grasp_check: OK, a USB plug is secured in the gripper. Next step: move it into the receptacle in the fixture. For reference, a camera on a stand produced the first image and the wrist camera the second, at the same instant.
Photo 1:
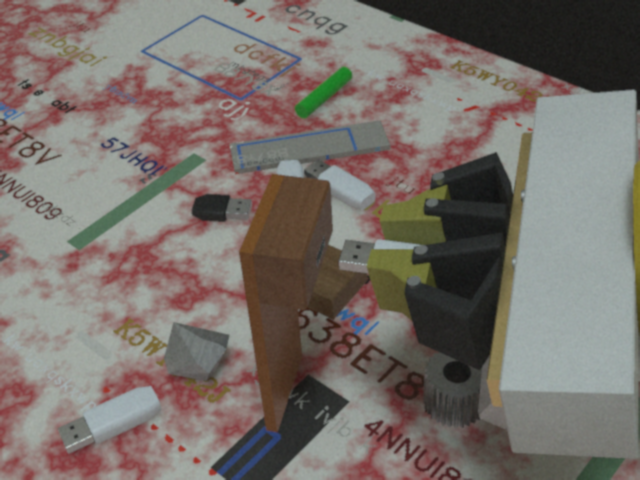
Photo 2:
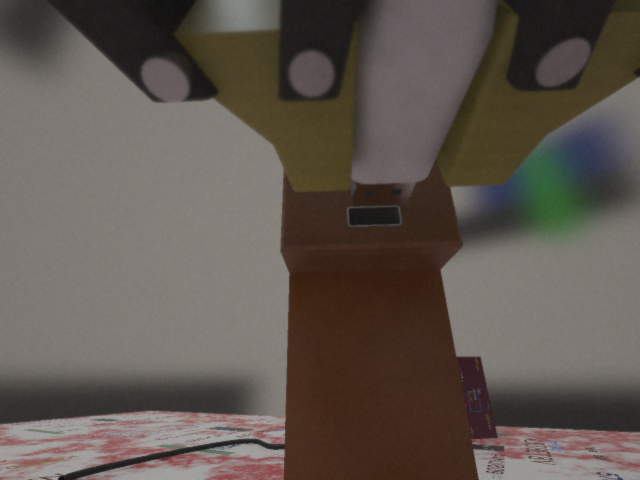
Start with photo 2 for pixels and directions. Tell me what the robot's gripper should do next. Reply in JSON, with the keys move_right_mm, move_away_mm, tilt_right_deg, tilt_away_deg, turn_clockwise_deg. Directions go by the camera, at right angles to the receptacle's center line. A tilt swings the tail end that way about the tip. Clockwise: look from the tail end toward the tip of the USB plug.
{"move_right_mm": 0.0, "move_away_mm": 0.0, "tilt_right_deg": 0, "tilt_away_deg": 0, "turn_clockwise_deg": 0}
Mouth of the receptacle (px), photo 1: (320, 251)
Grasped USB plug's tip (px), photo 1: (342, 254)
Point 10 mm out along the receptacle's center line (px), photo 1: (346, 254)
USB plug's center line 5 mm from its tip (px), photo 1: (355, 255)
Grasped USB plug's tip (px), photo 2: (378, 197)
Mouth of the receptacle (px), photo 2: (374, 215)
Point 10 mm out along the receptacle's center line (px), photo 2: (379, 193)
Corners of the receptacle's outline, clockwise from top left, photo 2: (348, 208), (398, 206), (400, 223), (349, 225)
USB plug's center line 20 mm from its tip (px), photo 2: (394, 132)
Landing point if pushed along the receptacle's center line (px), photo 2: (374, 215)
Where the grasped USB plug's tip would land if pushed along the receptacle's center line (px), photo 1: (320, 251)
